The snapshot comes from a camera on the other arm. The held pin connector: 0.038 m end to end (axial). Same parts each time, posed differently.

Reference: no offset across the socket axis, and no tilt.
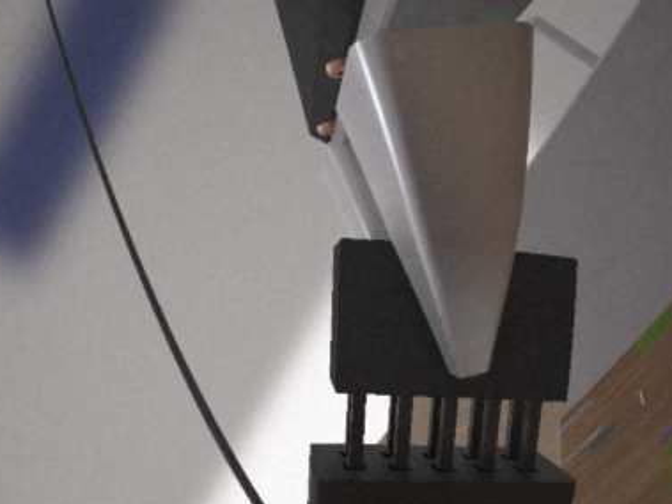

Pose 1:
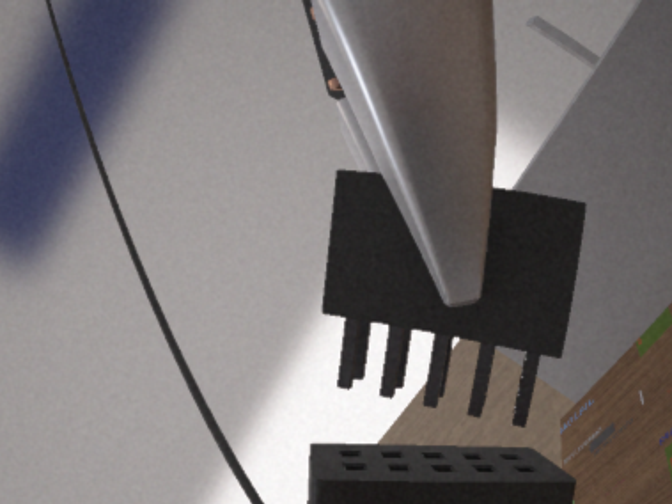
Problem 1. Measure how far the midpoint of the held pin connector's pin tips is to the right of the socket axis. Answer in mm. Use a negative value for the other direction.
-1.9
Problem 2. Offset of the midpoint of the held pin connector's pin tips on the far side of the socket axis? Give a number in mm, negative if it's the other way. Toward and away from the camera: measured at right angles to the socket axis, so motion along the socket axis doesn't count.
+1.0
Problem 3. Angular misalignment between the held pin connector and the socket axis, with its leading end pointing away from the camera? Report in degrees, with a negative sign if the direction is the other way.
+5.3

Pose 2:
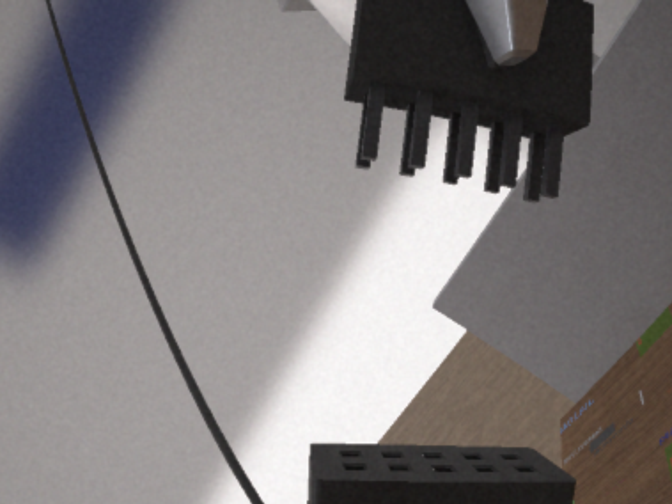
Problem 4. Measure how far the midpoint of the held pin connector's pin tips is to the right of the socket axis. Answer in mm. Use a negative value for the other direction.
+0.4
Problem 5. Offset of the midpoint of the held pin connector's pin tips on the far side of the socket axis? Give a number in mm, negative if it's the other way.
-2.4

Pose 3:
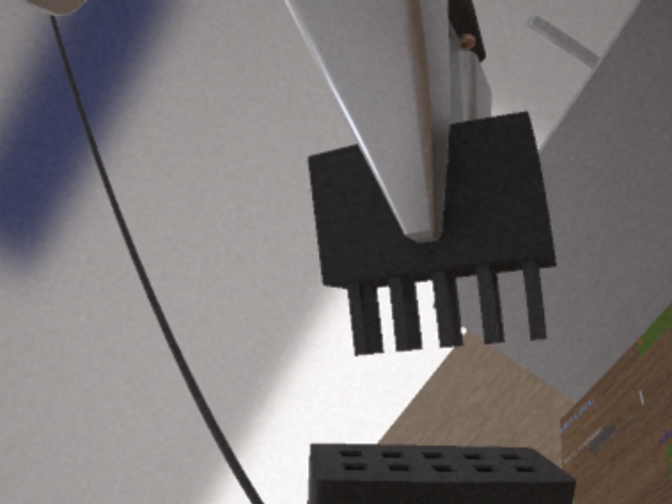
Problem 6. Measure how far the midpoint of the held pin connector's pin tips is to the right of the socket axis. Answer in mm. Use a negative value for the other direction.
+0.8
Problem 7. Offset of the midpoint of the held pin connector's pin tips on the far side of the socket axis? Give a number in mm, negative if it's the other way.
+2.1
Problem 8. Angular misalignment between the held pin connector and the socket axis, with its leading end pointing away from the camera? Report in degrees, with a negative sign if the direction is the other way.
-4.4

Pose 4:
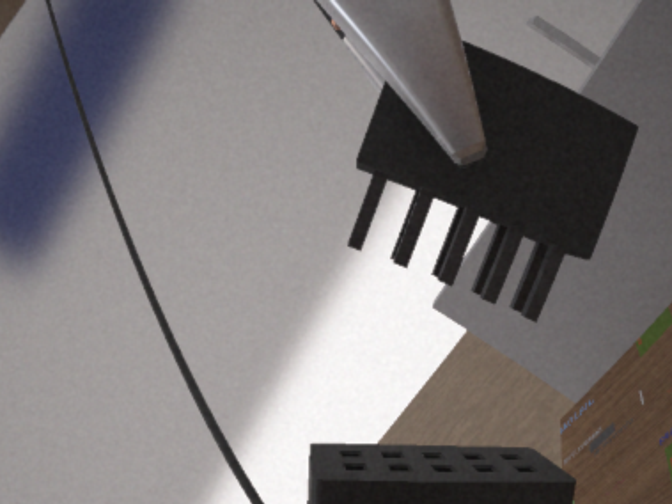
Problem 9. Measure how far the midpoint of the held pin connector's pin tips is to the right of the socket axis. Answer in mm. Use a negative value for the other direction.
-1.8
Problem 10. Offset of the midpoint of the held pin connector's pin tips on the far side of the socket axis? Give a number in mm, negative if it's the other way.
-2.4
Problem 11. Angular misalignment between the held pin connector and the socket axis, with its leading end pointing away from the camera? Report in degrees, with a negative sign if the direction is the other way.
+5.2

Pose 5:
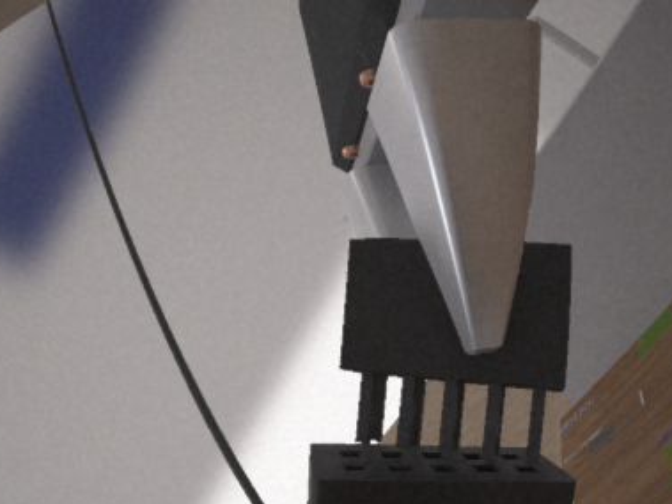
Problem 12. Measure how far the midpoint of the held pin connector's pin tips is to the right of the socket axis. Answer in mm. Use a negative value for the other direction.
+1.7
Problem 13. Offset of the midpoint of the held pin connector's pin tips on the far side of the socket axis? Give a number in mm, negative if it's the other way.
+2.9
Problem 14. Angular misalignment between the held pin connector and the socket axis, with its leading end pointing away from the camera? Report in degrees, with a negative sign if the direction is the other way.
-10.0

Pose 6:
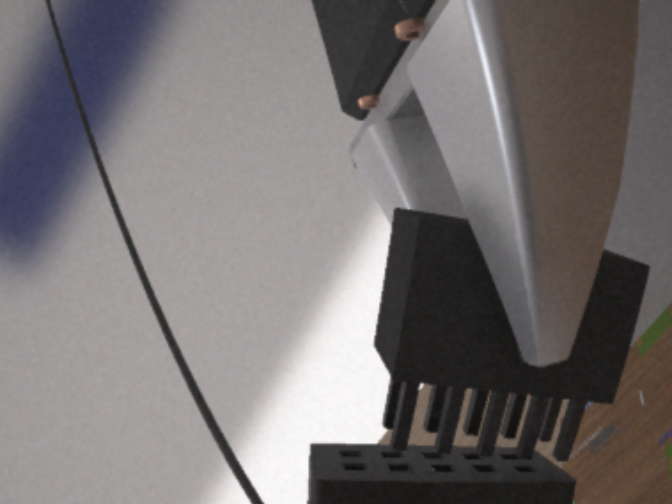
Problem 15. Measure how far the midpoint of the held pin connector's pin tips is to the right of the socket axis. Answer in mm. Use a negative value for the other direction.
+6.7
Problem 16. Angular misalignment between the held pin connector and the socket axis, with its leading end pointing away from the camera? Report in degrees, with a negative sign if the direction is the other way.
+10.4
